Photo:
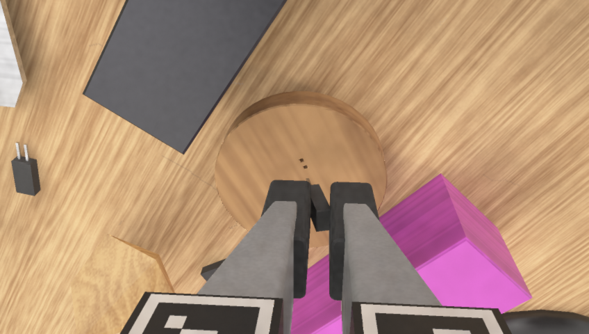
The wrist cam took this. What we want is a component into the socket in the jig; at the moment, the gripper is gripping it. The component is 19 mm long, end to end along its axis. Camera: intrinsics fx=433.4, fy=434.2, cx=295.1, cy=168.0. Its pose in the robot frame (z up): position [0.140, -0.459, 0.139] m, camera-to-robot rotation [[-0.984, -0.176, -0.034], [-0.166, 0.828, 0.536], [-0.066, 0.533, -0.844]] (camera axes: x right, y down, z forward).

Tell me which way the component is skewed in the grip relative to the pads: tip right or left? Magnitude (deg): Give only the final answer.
left, 14.1°
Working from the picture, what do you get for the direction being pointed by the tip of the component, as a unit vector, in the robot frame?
[0.22, 0.14, -0.96]
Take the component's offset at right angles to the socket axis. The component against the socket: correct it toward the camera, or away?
toward the camera
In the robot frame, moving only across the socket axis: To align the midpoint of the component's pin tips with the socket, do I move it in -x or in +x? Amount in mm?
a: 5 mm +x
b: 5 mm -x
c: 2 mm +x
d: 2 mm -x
c
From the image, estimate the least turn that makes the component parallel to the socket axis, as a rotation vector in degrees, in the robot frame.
[-8, 13, 0]
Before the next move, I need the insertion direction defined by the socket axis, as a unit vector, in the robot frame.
[0.00, 0.00, -1.00]
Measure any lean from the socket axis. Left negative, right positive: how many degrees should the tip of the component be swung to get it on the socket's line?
13.7°
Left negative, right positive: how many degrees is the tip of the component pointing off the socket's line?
-13.7°
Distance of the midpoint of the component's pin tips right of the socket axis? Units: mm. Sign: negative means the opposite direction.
2
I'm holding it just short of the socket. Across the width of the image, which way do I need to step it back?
To the left.
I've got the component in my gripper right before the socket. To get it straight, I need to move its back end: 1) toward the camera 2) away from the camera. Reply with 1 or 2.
2
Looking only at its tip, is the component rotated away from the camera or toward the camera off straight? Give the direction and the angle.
Away from the camera, 6.7°
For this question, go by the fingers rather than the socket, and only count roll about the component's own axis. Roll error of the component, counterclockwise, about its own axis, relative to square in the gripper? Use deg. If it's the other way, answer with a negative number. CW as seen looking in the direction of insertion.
0.7
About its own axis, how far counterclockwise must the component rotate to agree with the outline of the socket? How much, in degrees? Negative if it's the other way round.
26.4
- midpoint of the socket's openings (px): (303, 163)
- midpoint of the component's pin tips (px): (307, 183)
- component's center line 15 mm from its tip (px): (319, 211)
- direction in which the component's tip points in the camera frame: [-0.18, -0.44, 0.88]
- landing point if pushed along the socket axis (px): (308, 171)
